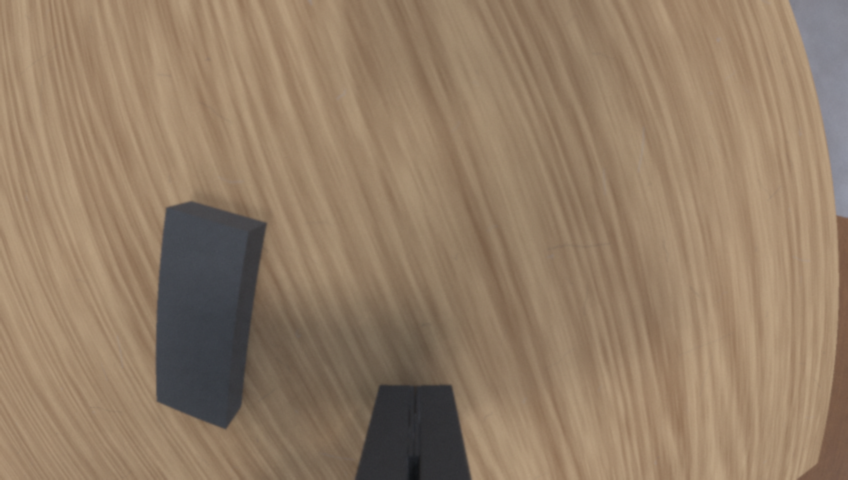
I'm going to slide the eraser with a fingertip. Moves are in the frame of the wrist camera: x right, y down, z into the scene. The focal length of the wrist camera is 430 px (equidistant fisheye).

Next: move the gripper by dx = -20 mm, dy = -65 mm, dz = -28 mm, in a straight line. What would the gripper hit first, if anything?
Nothing

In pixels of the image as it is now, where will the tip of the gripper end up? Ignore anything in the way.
(314, 167)

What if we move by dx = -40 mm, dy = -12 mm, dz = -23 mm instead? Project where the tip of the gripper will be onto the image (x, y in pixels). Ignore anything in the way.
(244, 399)

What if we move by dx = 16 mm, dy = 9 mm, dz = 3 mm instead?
(471, 439)

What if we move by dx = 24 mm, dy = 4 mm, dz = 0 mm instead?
(500, 429)
